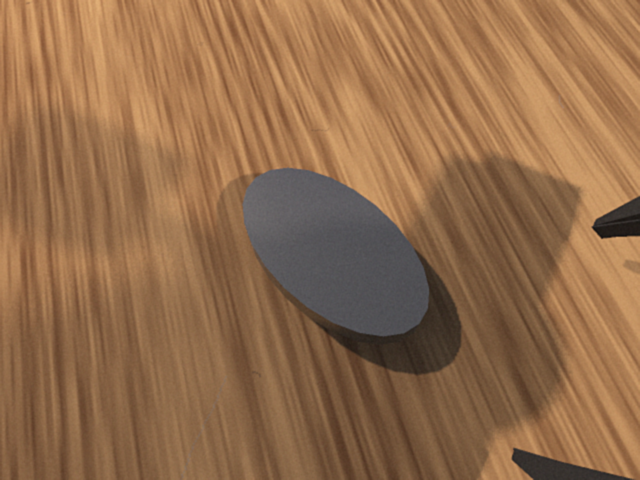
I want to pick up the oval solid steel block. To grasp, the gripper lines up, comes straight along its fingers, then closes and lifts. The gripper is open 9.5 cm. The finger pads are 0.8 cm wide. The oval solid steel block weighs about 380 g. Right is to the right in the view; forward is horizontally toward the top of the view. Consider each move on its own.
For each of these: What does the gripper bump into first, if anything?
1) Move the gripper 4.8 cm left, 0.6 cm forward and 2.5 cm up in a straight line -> Nothing
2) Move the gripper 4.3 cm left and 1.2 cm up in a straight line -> Nothing
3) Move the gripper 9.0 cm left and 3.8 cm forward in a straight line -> Nothing
